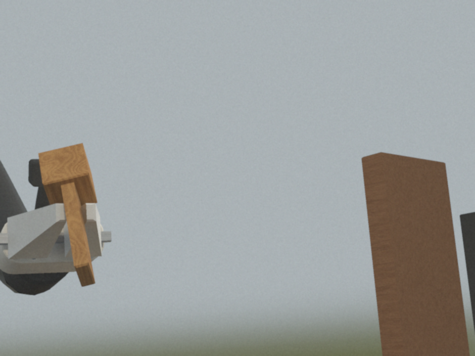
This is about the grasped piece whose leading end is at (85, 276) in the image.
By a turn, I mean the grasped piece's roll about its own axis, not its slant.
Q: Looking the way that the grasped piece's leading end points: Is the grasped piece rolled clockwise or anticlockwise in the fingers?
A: clockwise
